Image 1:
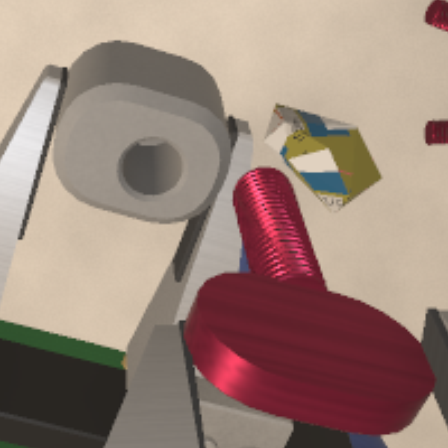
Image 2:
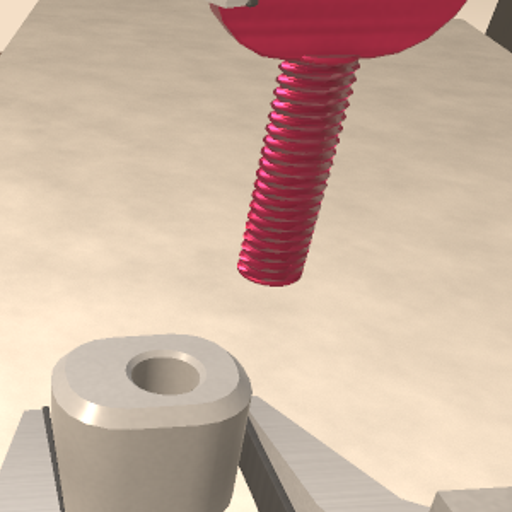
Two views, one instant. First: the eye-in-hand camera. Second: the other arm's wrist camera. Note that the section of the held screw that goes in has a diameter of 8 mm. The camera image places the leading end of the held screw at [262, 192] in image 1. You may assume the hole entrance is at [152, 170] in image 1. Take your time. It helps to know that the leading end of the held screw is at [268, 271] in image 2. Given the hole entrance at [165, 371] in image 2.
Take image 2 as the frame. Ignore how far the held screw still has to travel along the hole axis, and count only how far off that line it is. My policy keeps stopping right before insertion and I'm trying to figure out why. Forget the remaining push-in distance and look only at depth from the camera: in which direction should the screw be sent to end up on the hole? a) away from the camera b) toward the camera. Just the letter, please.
b
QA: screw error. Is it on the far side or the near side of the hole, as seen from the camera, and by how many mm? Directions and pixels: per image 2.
Far side, 9.4 mm
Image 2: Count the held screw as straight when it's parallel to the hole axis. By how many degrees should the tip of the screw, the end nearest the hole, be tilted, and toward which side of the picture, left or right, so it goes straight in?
3° to the right
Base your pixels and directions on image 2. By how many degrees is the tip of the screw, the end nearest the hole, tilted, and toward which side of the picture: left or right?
3° to the left
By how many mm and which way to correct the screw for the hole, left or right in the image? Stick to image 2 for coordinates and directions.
10.5 mm left
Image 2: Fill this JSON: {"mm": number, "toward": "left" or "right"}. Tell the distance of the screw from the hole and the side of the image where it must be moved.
{"mm": 10.5, "toward": "left"}
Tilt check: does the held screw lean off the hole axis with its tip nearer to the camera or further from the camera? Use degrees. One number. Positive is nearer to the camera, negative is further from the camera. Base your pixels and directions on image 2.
-1
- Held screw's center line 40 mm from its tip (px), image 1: [318, 386]
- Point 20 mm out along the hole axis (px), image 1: [156, 239]
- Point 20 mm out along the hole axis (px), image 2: [181, 222]
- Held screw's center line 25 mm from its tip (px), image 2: [321, 54]
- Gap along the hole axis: 10.1 mm
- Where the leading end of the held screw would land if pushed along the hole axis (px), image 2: [255, 341]
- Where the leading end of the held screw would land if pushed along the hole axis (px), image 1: [253, 159]
